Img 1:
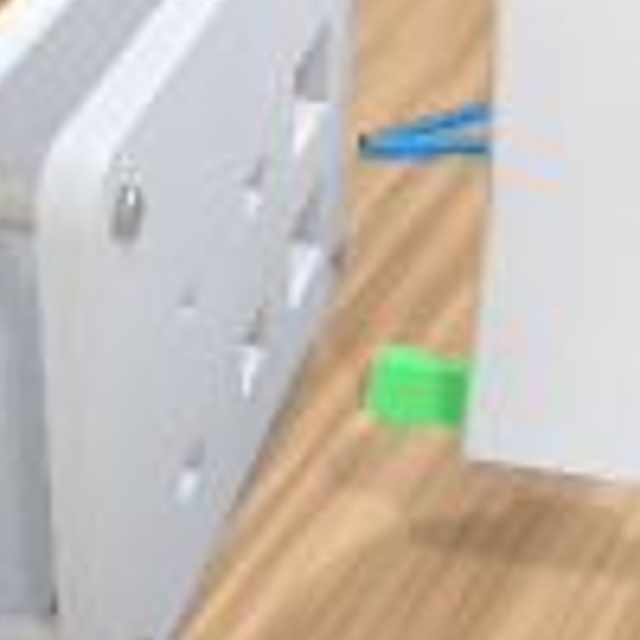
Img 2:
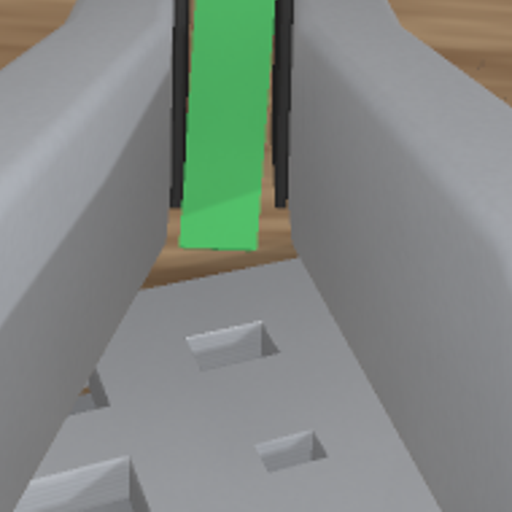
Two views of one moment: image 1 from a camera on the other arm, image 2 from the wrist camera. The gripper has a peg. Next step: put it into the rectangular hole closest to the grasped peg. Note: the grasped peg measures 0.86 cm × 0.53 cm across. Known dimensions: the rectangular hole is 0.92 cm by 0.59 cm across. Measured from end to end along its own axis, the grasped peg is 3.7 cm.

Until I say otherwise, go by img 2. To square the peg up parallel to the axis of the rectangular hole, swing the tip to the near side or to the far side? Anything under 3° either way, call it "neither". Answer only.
neither

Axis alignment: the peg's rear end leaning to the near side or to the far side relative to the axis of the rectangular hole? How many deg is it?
near side, 0.2°

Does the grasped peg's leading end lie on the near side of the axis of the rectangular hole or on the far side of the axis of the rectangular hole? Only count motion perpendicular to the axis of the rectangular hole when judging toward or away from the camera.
far side

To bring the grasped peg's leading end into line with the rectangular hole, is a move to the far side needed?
no

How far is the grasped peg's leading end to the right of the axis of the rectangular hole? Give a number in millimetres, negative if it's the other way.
-2.0

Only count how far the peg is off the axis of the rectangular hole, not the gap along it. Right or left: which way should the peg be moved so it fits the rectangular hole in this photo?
right

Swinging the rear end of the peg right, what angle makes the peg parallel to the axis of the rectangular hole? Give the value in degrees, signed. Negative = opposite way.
-2.5

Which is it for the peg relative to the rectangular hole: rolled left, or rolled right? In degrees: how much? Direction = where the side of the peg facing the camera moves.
left, 19.4°
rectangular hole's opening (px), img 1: (254, 346)
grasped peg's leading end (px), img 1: (371, 377)
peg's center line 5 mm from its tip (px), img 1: (420, 384)
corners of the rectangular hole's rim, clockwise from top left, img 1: (266, 298), (265, 348), (242, 395), (242, 343)
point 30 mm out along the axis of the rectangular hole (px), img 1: (553, 388)
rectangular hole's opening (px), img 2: (232, 345)
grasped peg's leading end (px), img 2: (217, 239)
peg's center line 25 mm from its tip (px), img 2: (232, 29)
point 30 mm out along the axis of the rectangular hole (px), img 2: (239, 94)
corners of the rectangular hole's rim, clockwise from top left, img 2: (186, 338), (261, 321), (280, 352), (202, 370)
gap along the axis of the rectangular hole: 11.7 mm
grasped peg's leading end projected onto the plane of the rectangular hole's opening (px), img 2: (215, 334)
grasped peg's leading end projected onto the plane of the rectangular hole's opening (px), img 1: (257, 361)
